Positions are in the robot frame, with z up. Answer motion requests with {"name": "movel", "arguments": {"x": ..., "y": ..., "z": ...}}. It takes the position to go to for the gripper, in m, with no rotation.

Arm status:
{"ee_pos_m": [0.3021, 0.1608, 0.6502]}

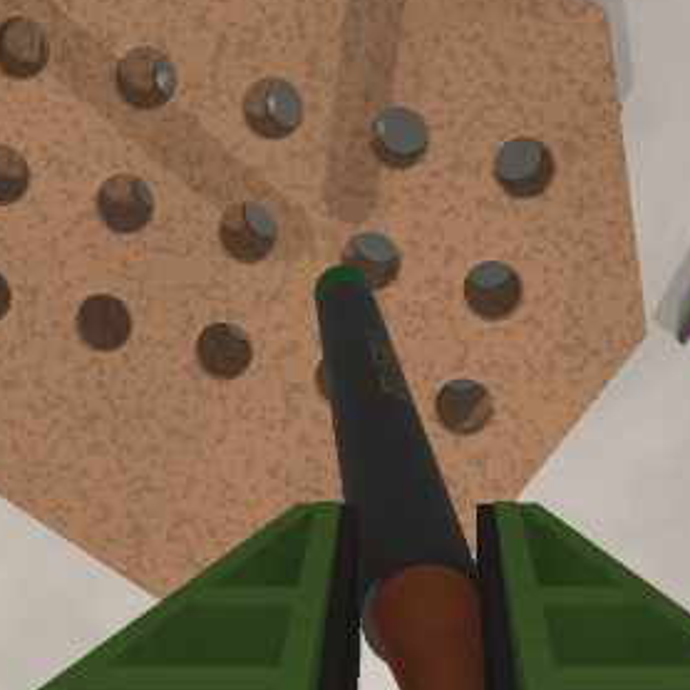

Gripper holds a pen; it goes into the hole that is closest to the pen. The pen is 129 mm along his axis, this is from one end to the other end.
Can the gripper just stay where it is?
{"name": "movel", "arguments": {"x": 0.3021, "y": 0.1608, "z": 0.6502}}
